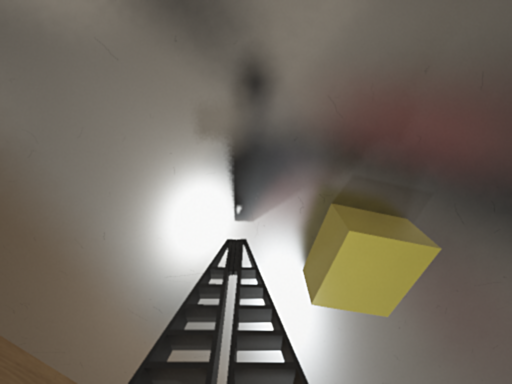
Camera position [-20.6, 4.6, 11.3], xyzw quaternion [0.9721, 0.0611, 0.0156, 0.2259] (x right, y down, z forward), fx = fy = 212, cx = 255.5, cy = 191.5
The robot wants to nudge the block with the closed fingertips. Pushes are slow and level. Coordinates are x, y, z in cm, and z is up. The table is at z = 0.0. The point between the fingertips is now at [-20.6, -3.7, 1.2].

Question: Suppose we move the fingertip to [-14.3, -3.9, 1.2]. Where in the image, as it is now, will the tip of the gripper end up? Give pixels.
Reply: [339, 253]

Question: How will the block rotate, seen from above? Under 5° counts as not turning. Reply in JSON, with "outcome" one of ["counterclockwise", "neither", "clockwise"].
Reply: {"outcome": "neither"}

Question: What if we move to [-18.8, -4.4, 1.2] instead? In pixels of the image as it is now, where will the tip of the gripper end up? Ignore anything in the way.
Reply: [265, 252]
